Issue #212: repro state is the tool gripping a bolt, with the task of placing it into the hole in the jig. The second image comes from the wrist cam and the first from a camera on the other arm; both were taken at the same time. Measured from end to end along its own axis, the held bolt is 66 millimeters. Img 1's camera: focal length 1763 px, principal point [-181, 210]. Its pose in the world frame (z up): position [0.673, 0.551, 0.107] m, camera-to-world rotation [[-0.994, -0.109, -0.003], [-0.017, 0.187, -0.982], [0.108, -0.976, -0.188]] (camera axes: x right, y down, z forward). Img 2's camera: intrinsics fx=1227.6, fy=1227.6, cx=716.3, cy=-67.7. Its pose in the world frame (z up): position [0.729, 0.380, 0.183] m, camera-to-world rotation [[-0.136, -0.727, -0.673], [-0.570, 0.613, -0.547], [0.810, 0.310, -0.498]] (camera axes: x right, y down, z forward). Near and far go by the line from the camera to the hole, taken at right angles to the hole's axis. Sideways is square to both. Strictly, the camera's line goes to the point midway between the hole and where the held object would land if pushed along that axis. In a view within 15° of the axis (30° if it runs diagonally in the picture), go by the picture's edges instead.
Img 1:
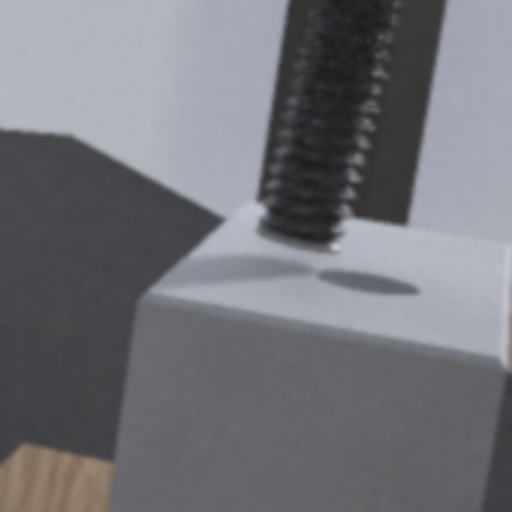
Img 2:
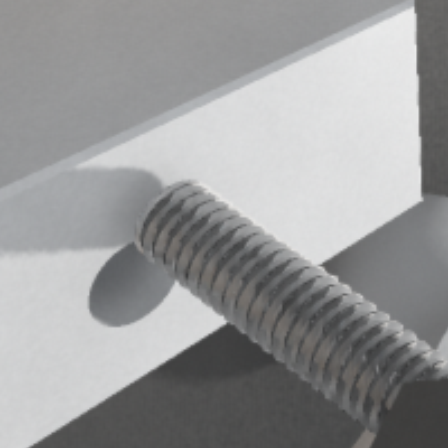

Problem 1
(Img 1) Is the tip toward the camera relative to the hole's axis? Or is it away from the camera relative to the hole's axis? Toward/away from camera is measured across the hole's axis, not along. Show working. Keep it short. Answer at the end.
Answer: Img 1: tip at [297, 242], hole at [366, 282]
Img 2: tip at [170, 216], hole at [135, 281]
Let g be the gap along the axis, d the offset away from img 1's camera, and s the offset to the right in img 1
s ≈ -7.9 mm
In img 1 it looks 3.1 mm out along the axis: 0.98 g + 0.18 d = 3.1
In img 2 it looks -7.4 mm across the axis (down is positive): -0.91 d + 0.4 s = -7.4
Solving: g = 2.3 mm, d = 4.7 mm
So: away
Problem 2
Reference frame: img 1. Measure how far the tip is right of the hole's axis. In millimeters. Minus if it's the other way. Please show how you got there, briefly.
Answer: Tip at [297, 242], hole at [366, 282]
Gap along the axis ≈ 2.3 mm
Pushed straight in, it lands at [294, 262]
Its miss has a component of 74.8 px left
Scale that way ≈ 9.49 px/mm
Offset = 74.8 / 9.49 = 7.9 mm
So: -7.9
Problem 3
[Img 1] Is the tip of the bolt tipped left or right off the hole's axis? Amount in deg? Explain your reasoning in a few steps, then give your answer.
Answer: Tip at [297, 242]
20 mm back along its center line: [341, 66]
If it were straight, that would be at [326, 64]
The difference has a component of 15.2 px right
At about 9.5 px/mm, that's 15.2 / 9.5 = 1.6 mm
Its tail end leans asin(1.6 / 20) = 5° that way, so its tip points left
So: left, 5°
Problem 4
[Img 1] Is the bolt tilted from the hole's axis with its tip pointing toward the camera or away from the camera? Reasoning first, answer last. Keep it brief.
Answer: If it were straight, the bolt would be seen about 80° from end-on
It's seen about 82° from end-on
Its tail end leans 82 - 80 = 2° away from the camera, so its tip points toward the camera
So: toward
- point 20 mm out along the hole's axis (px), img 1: [398, 99]
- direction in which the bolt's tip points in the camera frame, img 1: [-0.19, 0.96, 0.18]
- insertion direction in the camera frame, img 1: [-0.11, 0.98, 0.19]
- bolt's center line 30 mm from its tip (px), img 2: [353, 352]
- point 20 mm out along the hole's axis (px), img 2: [242, 365]
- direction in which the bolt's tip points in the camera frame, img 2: [-0.82, -0.37, 0.43]
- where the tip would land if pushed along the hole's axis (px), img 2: [158, 208]
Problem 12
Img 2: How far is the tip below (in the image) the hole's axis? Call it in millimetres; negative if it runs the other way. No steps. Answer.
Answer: -7.5
